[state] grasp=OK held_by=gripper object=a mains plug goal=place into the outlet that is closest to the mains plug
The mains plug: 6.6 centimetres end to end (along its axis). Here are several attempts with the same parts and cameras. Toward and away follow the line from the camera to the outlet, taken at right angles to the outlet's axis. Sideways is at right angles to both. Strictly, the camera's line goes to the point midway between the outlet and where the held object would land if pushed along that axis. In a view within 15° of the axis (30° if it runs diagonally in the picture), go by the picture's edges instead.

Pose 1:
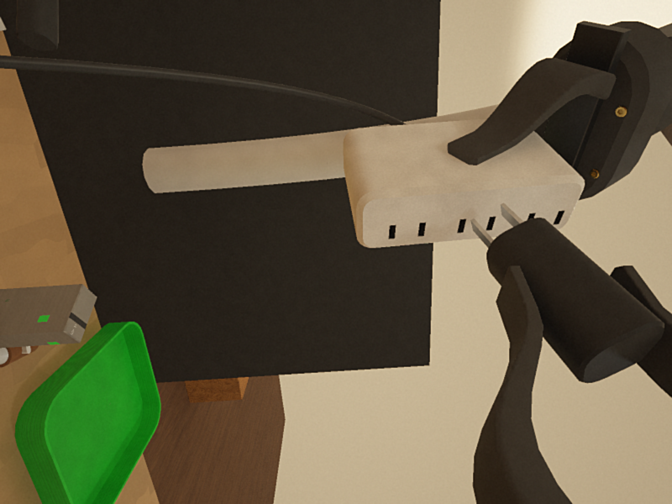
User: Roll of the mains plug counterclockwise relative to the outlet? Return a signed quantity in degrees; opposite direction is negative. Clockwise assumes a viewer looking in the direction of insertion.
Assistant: +21.2

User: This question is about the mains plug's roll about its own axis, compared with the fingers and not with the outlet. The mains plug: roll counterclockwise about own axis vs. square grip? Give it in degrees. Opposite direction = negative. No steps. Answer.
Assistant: +21.3

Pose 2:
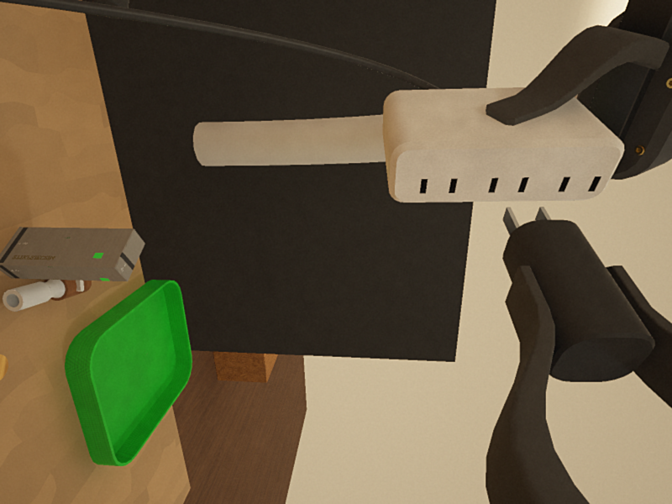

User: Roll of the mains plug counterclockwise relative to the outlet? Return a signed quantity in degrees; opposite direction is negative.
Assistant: 0.0

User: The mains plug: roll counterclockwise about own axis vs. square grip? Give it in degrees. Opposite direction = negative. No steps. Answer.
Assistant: 0.0
